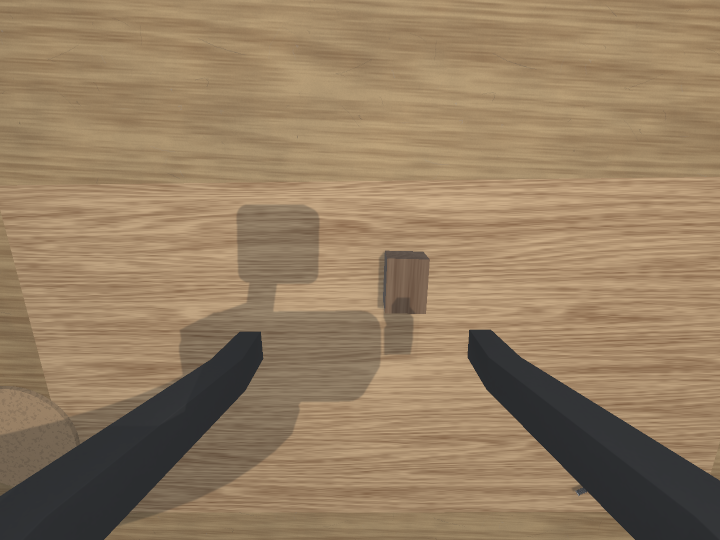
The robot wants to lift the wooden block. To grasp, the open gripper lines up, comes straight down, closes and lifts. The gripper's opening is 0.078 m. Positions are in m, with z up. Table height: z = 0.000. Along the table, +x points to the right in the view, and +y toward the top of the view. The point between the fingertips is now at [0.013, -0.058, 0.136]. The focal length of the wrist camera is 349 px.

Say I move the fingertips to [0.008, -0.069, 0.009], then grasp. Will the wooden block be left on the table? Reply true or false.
true

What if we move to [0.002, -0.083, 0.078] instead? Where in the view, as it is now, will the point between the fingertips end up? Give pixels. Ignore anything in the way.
[343, 337]

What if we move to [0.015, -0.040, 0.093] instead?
[368, 271]

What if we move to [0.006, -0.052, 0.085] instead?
[349, 289]

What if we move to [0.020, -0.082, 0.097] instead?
[376, 353]

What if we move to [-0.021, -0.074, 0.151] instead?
[265, 407]

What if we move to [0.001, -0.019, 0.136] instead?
[330, 245]

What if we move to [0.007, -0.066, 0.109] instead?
[351, 333]

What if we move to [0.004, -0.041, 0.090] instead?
[346, 270]
